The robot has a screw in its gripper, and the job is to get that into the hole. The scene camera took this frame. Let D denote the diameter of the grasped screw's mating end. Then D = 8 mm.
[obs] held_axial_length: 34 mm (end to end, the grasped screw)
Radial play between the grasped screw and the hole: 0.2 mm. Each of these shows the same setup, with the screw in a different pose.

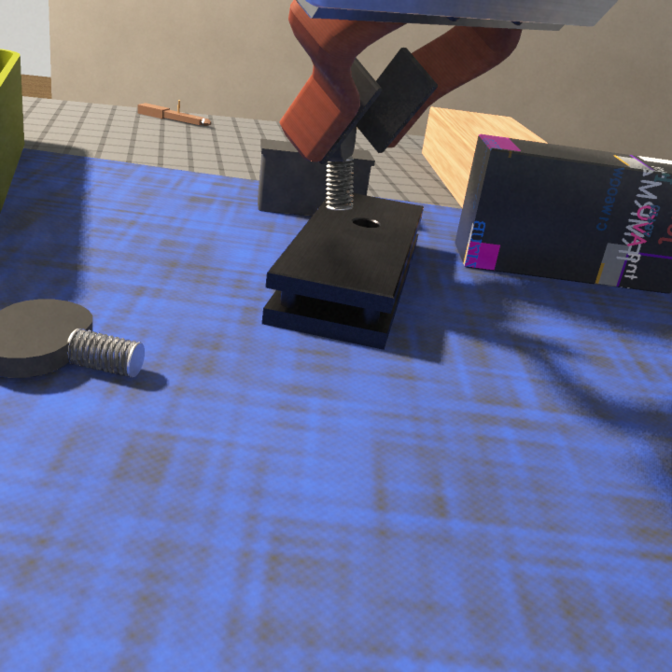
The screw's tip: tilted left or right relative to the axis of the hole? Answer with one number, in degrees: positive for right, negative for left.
8
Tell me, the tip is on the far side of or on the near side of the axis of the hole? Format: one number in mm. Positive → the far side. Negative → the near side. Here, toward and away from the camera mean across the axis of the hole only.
-10.8
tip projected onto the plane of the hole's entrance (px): (336, 229)

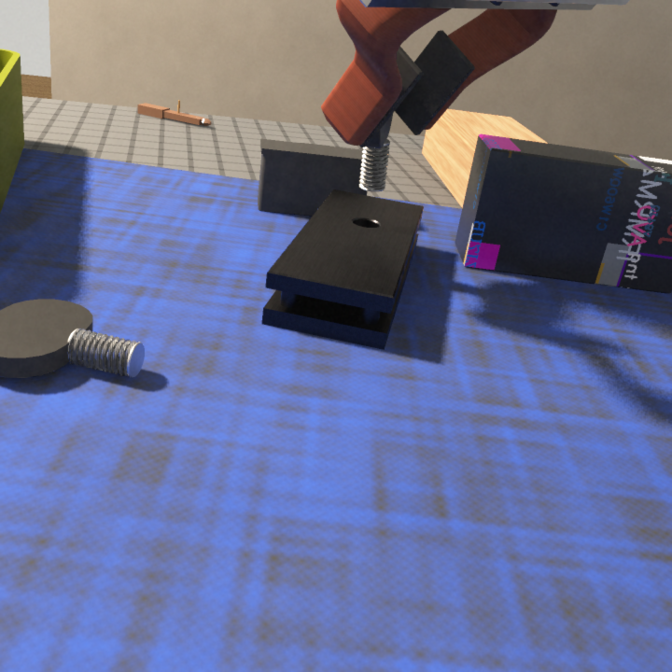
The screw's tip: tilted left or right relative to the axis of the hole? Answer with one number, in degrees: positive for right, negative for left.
3
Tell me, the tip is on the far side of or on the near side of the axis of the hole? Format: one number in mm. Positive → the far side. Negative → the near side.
-0.1
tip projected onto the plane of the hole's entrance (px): (366, 222)

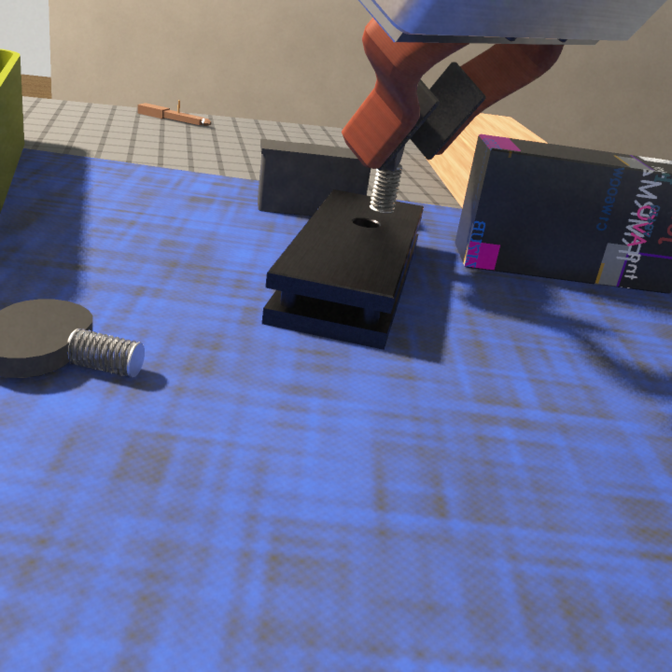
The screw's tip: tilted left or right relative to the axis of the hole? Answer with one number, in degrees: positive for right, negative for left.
-1
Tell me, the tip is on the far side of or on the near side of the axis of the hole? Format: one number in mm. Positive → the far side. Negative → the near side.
6.6
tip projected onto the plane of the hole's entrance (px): (380, 218)
